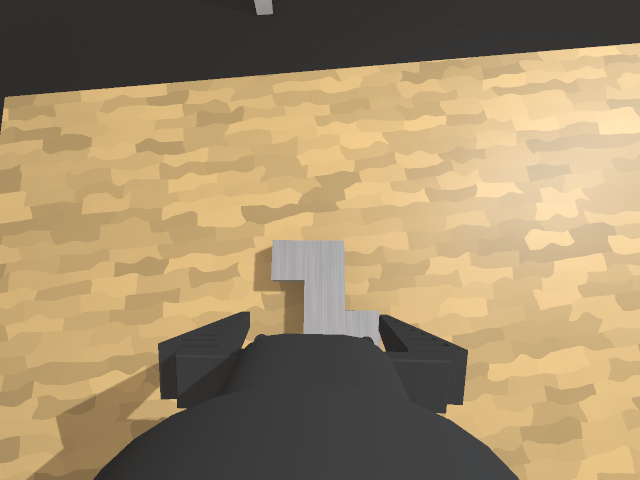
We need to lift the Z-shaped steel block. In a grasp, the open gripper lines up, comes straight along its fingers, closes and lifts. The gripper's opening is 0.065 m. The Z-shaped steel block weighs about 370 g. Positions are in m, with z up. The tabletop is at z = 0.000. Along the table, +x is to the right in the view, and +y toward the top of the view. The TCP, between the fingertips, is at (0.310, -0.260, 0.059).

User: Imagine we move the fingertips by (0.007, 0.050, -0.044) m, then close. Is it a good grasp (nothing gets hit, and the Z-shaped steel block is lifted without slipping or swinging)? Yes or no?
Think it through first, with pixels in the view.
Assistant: Open fingertips: (278, 241) and (373, 243)
Their height above the table: 0.015 m
Way in: a finger hits the Z-shaped steel block at (278, 247).
Answer: No

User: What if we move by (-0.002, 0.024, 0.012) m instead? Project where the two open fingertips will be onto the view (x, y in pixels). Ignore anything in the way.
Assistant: (242, 268) and (376, 272)

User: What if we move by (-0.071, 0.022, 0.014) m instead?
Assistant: (94, 272) and (233, 275)

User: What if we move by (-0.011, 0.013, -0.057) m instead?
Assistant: (252, 296) and (345, 298)
